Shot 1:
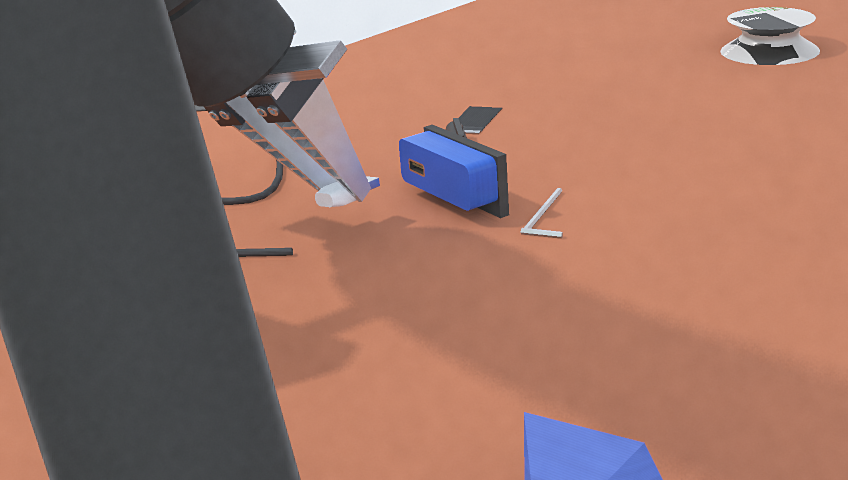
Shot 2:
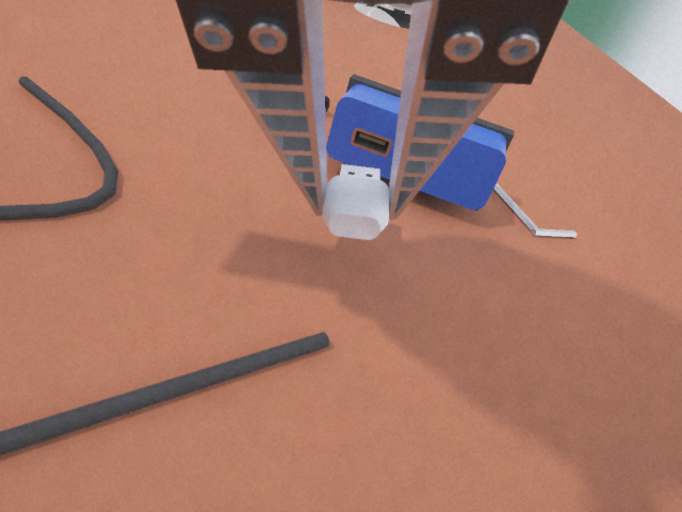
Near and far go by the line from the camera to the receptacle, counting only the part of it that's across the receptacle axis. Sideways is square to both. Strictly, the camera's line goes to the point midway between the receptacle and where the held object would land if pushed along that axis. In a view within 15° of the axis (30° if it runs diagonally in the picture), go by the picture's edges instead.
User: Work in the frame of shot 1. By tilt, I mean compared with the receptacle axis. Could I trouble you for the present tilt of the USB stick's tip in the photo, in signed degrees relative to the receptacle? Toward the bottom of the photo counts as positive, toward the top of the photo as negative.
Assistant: -3°
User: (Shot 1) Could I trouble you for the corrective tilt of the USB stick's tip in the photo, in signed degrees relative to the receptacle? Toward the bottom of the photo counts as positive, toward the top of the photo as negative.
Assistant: +3°
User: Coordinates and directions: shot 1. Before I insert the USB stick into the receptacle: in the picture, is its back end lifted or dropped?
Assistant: Dropped
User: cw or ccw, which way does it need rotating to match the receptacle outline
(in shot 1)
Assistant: cw
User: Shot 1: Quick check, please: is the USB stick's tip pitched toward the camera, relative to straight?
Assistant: No
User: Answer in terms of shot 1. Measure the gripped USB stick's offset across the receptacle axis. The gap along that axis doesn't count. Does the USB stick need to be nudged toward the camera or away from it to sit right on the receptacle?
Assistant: Away from it
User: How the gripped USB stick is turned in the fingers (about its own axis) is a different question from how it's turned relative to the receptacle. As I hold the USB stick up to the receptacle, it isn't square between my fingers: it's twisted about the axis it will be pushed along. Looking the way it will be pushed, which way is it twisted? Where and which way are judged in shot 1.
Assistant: Clockwise
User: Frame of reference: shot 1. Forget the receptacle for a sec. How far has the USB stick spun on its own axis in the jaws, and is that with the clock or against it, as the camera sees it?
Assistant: 4 degrees with the clock
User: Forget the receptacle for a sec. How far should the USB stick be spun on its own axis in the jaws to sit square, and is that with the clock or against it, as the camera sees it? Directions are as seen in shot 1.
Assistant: 4 degrees against the clock
